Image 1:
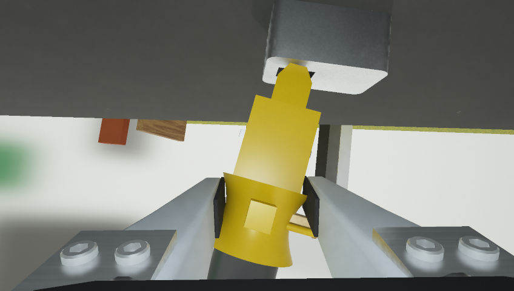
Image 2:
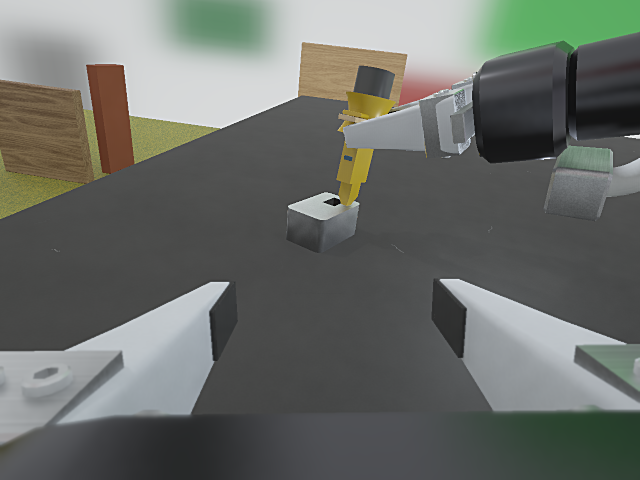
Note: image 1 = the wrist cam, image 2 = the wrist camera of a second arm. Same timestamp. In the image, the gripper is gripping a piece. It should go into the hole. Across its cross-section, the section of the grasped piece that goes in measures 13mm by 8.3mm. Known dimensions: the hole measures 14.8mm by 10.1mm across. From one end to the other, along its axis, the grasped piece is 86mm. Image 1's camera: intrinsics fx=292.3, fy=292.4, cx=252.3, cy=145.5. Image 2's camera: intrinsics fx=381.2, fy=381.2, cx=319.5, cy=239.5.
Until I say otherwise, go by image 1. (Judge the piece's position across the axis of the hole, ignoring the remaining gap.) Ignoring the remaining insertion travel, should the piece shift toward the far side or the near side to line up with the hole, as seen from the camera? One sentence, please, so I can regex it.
It should shift toward the far side.
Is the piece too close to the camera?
Yes.
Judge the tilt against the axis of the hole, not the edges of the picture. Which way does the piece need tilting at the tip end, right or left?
Left
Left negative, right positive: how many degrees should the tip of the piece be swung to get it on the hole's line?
-9°
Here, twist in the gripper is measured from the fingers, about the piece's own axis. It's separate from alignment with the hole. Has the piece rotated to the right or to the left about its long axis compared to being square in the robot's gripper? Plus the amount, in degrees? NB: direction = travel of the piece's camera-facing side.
0 degrees
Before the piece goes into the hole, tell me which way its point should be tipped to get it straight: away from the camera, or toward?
Toward
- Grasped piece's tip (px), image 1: [297, 67]
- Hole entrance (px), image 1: [294, 74]
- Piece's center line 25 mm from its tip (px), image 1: [280, 128]
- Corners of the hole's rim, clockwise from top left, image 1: [278, 67], [315, 72], [309, 80], [275, 76]
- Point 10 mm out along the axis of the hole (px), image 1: [292, 97]
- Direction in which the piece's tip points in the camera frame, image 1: [0.27, -0.95, 0.12]
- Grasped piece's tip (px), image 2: [346, 204]
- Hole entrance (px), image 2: [334, 201]
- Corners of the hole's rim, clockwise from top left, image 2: [322, 202], [334, 197], [346, 201], [334, 206]
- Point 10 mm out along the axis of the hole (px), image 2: [336, 188]
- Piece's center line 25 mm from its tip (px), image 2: [354, 168]
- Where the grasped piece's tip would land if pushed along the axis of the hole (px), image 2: [345, 205]
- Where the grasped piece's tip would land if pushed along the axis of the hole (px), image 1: [297, 65]
